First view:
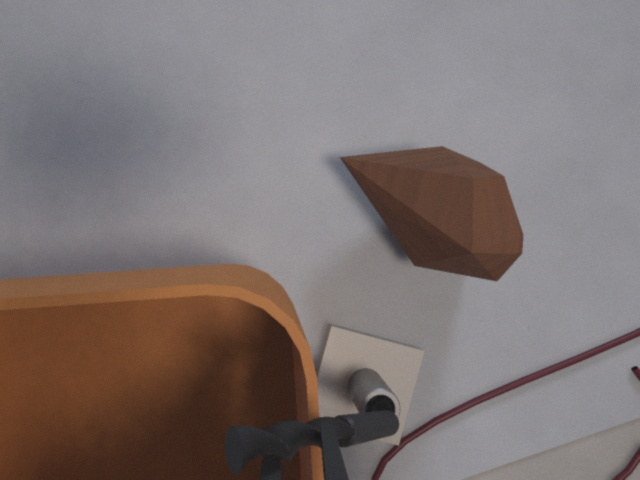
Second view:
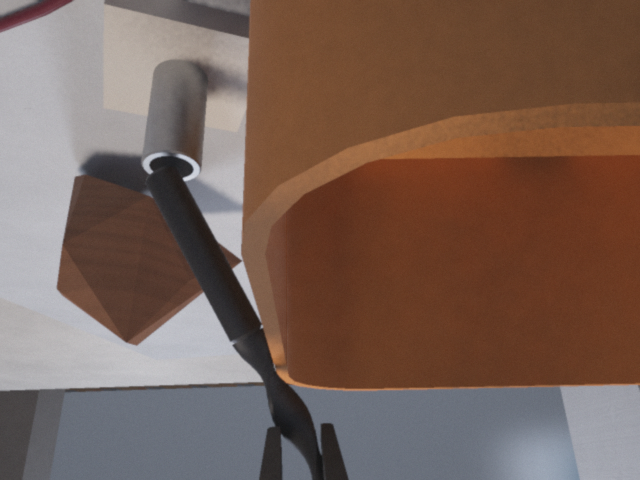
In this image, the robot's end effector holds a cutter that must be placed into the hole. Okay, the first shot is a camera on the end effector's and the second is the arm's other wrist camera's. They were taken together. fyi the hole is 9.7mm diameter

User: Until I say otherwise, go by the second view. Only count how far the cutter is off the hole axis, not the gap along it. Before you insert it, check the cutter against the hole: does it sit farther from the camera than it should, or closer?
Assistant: Closer
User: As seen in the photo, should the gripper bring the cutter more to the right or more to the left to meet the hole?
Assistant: It should bring it more to the right.
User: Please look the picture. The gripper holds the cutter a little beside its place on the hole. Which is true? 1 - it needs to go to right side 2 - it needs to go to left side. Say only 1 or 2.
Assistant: 1
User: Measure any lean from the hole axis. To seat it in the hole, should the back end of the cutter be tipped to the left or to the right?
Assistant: left
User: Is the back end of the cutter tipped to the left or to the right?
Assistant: right
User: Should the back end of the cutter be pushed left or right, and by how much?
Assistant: Left, 32°
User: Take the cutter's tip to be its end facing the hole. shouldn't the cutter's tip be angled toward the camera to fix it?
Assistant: no
